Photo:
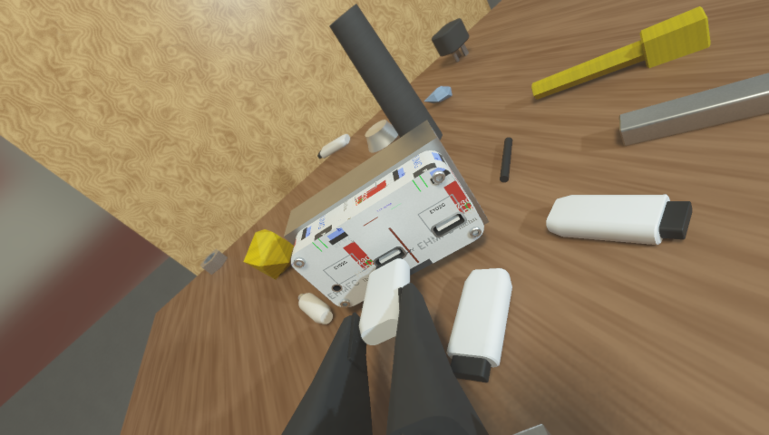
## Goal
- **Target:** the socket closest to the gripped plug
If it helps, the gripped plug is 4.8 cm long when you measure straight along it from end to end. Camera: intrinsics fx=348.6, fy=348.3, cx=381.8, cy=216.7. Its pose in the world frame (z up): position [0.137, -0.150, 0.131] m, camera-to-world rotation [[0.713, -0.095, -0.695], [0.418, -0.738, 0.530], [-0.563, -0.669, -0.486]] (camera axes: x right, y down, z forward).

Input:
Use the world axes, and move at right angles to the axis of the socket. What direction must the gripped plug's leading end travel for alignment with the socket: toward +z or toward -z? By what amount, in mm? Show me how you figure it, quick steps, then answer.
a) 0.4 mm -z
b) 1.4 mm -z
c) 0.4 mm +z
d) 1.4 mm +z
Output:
Move to the right ≈ 0.4 mm, along [0.72, 0.51, -0.47]
Move away from the viewer ≈ -1.8 mm, along [-0.39, -0.27, -0.88]
z: 0.4 × -0.47 + -1.8 × -0.88 = 1.4 mm
Answer: d
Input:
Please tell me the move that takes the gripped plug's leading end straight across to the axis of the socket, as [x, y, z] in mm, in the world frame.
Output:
[1.0, 0.7, 1.4]
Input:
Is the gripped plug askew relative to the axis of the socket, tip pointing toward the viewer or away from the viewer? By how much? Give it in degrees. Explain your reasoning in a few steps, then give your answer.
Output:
If it were straight, the gripped plug would be seen about 42° from end-on
It's seen about 33° from end-on
Its back end leans 42 - 33 = 9° toward the viewer, so its tip points away from the viewer
Answer: Away, 9°
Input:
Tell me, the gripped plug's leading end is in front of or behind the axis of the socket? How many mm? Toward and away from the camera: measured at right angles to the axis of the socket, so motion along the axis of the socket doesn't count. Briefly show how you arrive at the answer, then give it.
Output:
Tip at [390, 264], socket at [389, 258]
Gap along the axis ≈ 3.1 mm
Pushed straight in, it lands at [389, 260]
Its miss has a component of 2.6 px away from the viewer
Scale that way ≈ 1.47 px/mm
Offset = 2.6 / 1.47 = 1.8 mm
Answer: Behind, 1.8 mm
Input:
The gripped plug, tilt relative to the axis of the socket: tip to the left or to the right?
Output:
Right
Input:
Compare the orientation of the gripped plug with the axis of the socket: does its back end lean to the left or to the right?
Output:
Left
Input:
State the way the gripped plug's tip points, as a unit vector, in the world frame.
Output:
[-0.53, 0.82, -0.21]
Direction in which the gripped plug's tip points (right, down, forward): [0.08, -0.42, 0.91]
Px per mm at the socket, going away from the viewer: 1.5
